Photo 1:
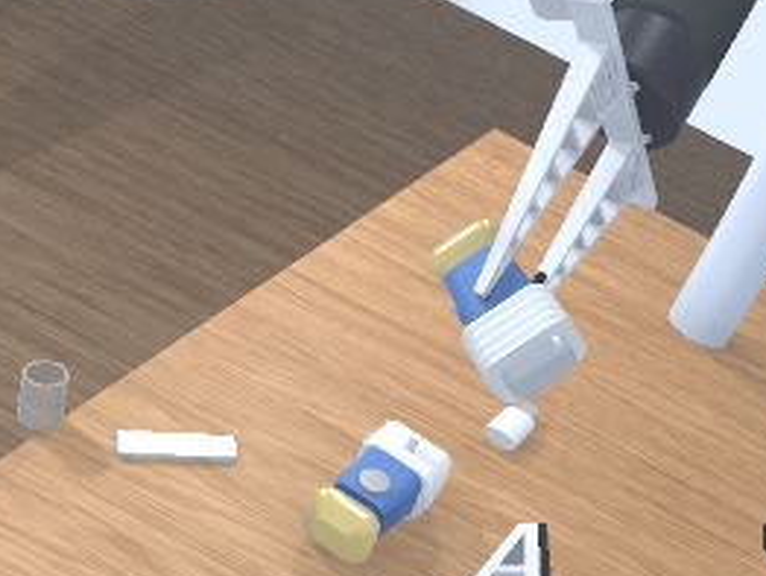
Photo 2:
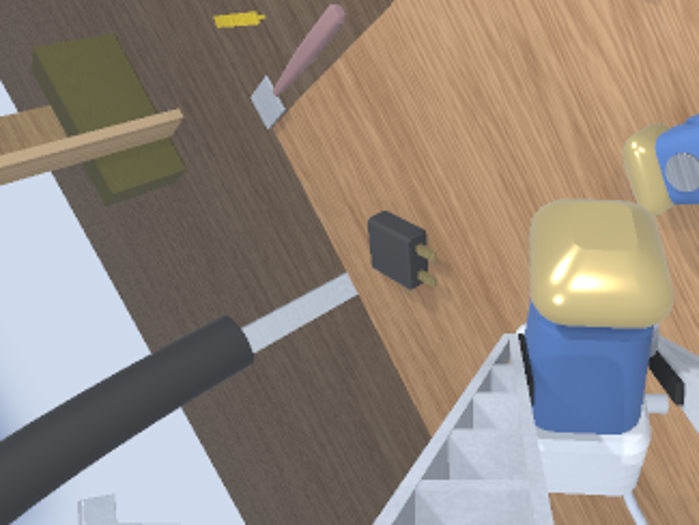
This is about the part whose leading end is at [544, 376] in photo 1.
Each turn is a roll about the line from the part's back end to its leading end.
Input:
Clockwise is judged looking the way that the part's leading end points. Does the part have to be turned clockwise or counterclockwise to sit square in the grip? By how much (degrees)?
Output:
Counterclockwise, 3.1°
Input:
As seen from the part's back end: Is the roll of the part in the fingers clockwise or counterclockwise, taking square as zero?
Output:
Clockwise
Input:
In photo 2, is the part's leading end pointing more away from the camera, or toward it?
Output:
Away
